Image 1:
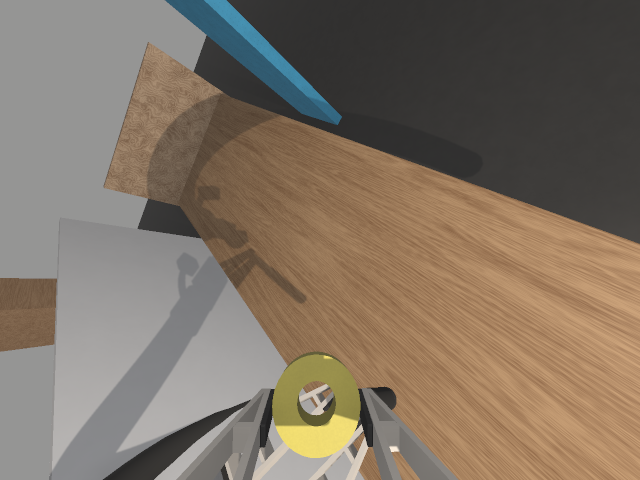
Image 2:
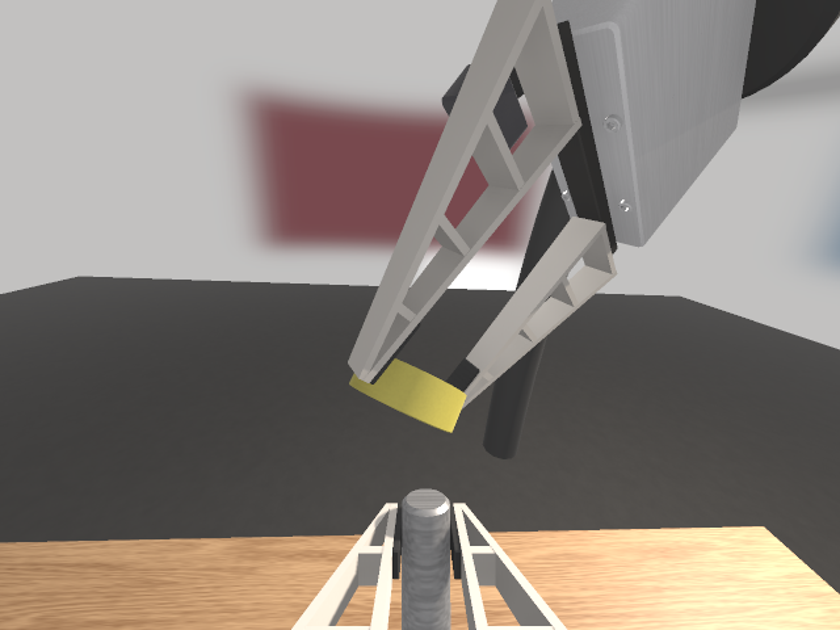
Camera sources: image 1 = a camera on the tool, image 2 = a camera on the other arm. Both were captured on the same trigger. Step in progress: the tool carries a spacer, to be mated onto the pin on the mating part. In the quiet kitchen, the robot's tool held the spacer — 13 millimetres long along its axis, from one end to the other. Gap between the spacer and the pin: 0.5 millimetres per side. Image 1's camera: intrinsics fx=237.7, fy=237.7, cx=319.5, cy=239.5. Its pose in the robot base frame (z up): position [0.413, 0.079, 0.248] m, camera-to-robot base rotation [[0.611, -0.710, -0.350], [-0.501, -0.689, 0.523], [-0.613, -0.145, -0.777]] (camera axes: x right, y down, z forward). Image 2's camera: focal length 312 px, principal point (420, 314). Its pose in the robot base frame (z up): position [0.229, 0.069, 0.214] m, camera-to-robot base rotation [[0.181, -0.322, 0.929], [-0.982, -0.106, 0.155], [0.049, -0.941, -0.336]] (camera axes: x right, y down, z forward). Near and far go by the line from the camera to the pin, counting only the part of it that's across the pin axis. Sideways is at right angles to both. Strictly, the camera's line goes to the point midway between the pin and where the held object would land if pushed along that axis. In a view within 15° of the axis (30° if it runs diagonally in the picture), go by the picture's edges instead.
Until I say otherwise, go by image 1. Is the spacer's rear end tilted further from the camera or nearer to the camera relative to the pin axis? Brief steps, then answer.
Leading end at (316, 394)
10 mm back along its center line: (316, 400)
If it were straight, that would be at (307, 395)
The difference has a component of 7.6 px nearer to the camera
At about 2.01 px/mm, that's 7.6 / 2.01 = 3.8 mm
Its rear end leans asin(3.8 / 10) = 22° that way, so its leading end points further from the camera
So: nearer
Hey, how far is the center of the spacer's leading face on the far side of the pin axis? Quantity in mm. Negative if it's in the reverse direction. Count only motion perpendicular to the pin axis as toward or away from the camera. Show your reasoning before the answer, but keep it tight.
Image 1: leading end at (316, 394), pin at (344, 409)
Image 2: leading end at (399, 407), pin at (425, 498)
Let g be the gap along the axis, d the offset away from image 1's camera, and s the offset downward in image 1
s ≈ -8.3 mm
In image 1 it looks 12.2 mm out along the axis: 0.32 g + 0.94 d + 0.07 s = 12.2
In image 2 it looks 26.9 mm out along the axis: 0.89 g - 0.4 d - 0.22 s = 26.9
Solving: g = 29.7 mm, d = 3.5 mm
So: 3.5
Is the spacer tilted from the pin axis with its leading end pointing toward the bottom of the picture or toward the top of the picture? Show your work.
Leading end at (316, 394)
10 mm back along its center line: (316, 400)
If it were straight, that would be at (307, 395)
The difference has a component of 6.9 px toward the bottom of the picture
At about 2.63 px/mm, that's 6.9 / 2.63 = 2.6 mm
Its rear end leans asin(2.6 / 10) = 15° that way, so its leading end points toward the top of the picture
So: up
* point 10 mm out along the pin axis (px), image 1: (339, 410)
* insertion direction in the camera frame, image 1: [0.39, 0.48, 0.79]
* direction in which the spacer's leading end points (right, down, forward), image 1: [-0.03, 0.33, 0.94]
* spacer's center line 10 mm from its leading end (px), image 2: (412, 381)
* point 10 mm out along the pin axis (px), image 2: (425, 468)
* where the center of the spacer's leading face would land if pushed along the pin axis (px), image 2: (399, 496)
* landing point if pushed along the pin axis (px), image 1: (336, 393)
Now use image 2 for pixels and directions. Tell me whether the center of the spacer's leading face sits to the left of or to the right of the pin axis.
left
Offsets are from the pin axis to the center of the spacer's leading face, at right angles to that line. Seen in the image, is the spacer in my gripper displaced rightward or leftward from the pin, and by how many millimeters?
Leftward, 8.9 mm
